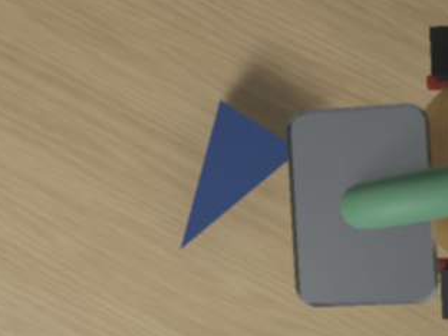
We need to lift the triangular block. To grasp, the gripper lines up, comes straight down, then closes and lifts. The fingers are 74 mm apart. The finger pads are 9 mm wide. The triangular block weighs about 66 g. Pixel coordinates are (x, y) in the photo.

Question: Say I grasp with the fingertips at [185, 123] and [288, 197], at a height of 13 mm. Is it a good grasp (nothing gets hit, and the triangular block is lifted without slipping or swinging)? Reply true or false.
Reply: true
